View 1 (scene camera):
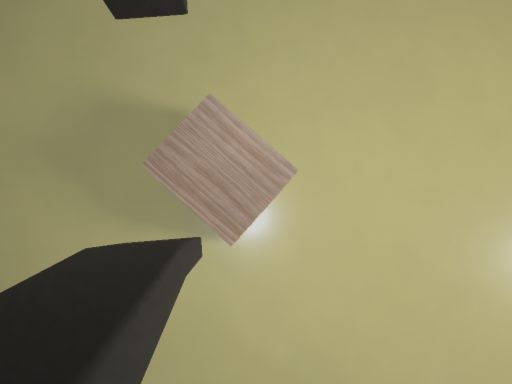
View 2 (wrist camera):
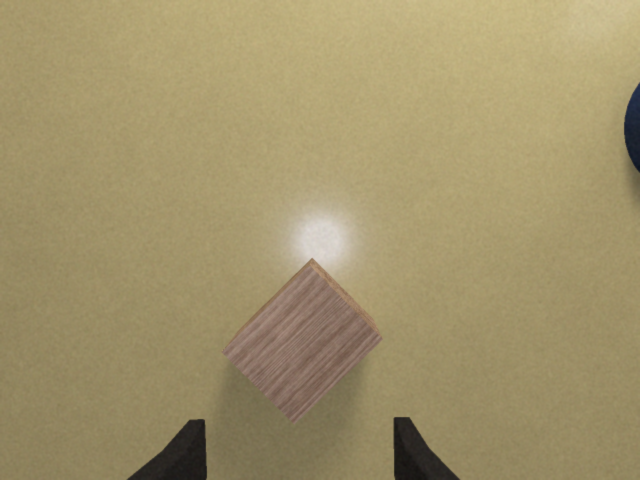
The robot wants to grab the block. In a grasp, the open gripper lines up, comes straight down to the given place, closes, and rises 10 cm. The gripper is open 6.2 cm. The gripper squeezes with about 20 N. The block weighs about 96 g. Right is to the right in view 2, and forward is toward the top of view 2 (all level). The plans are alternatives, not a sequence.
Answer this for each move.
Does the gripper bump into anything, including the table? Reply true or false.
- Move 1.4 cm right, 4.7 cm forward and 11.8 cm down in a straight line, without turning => true
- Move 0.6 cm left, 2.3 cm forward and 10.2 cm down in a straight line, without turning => true
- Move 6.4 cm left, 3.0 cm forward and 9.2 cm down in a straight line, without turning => true
